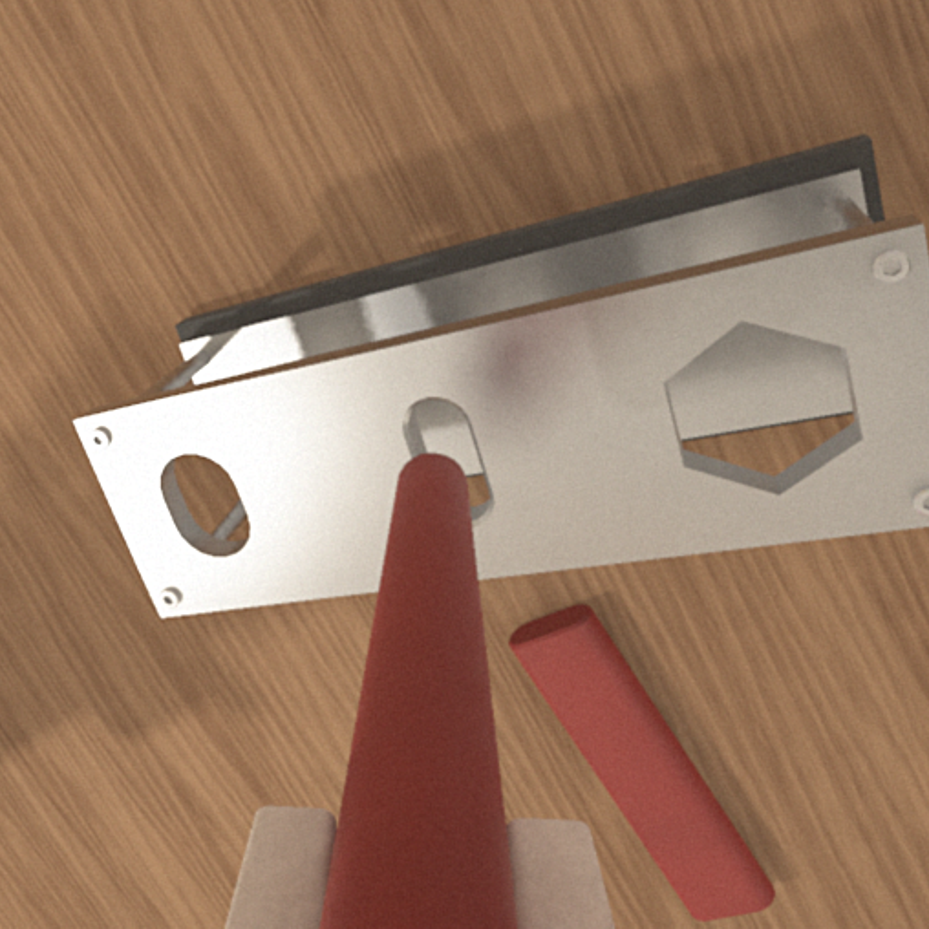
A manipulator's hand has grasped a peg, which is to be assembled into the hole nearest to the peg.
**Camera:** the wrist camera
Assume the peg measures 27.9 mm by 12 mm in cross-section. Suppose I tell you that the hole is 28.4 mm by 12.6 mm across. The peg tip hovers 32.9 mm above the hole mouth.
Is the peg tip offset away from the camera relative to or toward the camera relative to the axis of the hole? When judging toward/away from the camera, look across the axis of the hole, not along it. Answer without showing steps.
Toward

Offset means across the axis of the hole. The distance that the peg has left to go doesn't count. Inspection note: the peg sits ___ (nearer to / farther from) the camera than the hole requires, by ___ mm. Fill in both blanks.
Nearer to, 5.4 mm

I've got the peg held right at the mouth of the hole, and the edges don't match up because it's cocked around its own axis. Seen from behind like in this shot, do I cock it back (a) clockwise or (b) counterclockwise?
b

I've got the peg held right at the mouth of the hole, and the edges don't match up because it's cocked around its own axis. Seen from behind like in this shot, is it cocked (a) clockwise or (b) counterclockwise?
a

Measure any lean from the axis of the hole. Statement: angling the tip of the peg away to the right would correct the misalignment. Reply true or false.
true

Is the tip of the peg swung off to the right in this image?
No.

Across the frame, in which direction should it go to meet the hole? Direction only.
left

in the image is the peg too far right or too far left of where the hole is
too far right

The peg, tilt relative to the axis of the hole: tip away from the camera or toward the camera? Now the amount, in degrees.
Away, 17°

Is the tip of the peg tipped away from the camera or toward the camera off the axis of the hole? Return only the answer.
Away
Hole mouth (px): (448, 464)
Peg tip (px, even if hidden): (431, 530)
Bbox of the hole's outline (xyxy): [406, 401, 489, 524]
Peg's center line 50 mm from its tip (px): (428, 665)
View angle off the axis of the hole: 29°
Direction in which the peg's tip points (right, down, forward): [0.10, -0.15, 0.98]
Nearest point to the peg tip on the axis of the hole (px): (409, 549)
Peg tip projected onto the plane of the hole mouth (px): (467, 447)
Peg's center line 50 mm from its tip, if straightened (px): (341, 739)
